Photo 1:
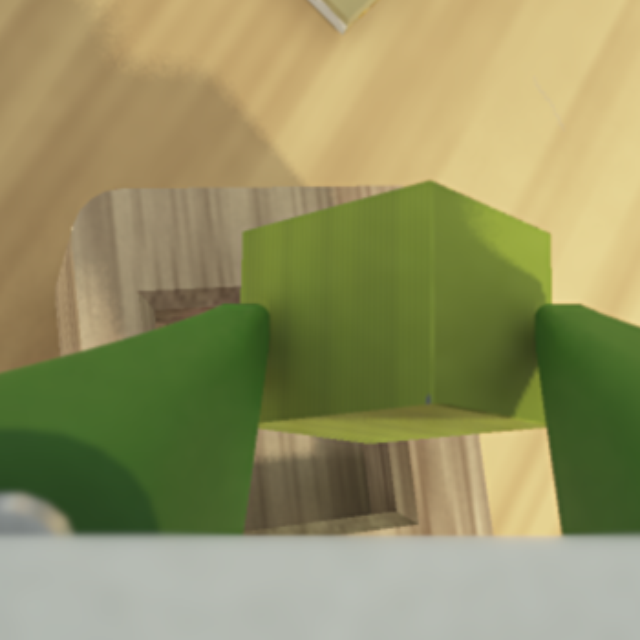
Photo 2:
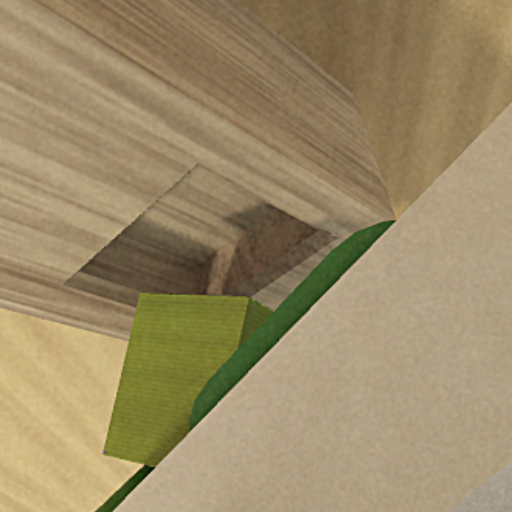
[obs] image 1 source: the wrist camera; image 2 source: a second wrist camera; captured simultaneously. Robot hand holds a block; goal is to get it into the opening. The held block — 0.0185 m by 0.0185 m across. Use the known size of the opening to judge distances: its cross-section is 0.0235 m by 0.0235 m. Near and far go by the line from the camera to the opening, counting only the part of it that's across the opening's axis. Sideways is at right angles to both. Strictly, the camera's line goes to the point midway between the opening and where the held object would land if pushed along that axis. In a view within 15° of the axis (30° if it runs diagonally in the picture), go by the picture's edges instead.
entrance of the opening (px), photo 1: (282, 411)
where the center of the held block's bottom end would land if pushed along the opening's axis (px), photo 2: (223, 278)
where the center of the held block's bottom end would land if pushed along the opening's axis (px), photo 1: (291, 354)
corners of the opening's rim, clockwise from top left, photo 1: (156, 306), (374, 295), (402, 510), (181, 540)
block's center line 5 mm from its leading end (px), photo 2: (224, 350)

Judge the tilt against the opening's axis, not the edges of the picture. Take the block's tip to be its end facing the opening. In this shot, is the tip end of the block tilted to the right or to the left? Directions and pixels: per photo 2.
It's tilted to the right.

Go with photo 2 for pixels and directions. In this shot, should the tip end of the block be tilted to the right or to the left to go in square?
It should be tilted to the left.
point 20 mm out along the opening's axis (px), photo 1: (342, 380)
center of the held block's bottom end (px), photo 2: (232, 315)
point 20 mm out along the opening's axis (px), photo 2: (232, 394)

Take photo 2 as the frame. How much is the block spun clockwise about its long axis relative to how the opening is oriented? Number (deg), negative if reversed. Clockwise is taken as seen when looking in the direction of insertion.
8.2
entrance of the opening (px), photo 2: (202, 260)

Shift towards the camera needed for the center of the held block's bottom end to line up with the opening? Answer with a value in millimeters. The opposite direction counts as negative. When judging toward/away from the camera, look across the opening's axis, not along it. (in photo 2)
5.7
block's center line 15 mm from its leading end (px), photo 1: (426, 322)
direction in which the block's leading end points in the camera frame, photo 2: [0.22, -0.97, 0.04]

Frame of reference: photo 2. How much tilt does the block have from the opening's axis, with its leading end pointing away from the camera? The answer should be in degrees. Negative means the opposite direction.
-15.5

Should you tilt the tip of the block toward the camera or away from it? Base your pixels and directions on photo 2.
away
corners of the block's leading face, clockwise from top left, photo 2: (140, 291), (249, 296), (321, 338), (219, 330)
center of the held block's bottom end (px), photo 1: (307, 343)
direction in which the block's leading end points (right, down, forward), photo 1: [-0.78, 0.11, 0.62]
